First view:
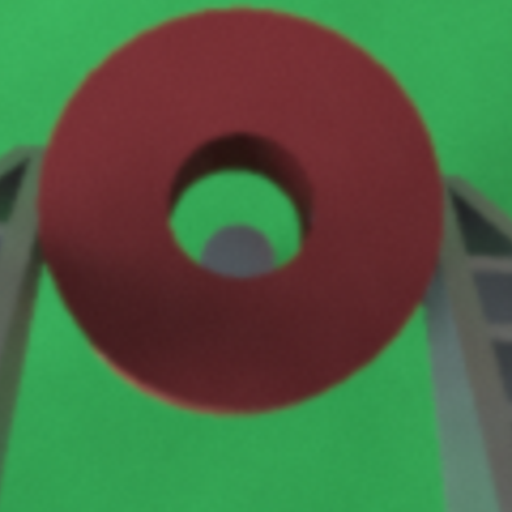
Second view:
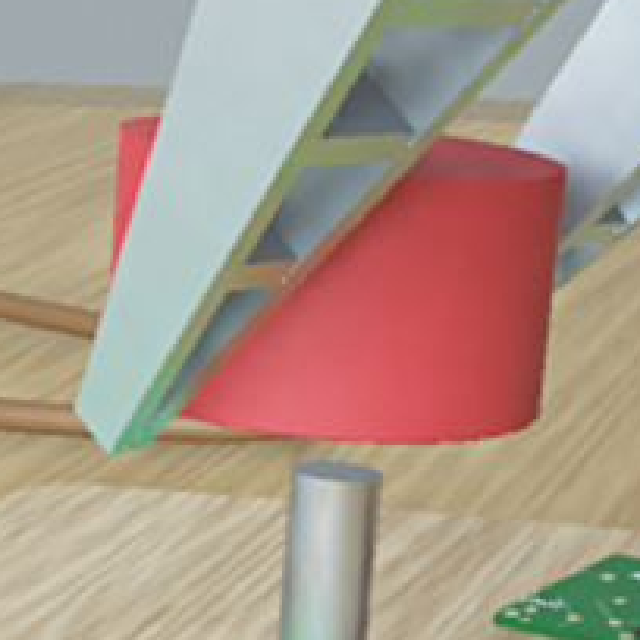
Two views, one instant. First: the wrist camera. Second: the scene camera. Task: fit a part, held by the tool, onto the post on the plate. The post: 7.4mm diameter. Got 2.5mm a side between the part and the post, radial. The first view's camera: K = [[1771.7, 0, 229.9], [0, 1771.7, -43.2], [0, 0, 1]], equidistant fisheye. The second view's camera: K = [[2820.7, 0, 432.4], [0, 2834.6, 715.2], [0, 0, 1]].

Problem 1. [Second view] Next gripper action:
It's lined up and straight, so guide it straight on.
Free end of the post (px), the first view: (238, 260)
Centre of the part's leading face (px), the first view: (234, 235)
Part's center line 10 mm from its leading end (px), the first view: (238, 220)
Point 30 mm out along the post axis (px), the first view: (249, 215)
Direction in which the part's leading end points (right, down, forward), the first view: [-0.03, 0.29, 0.96]
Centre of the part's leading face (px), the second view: (322, 394)
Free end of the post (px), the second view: (337, 471)
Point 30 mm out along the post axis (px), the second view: (370, 88)
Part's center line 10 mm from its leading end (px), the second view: (333, 268)
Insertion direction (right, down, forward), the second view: [-0.10, 0.95, 0.30]
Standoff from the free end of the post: 6.0 mm
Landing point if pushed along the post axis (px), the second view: (316, 468)
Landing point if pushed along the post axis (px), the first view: (232, 243)
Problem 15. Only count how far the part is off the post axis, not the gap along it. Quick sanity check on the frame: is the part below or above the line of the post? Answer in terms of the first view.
Above
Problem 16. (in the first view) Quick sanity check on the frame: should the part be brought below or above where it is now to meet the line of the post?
Below
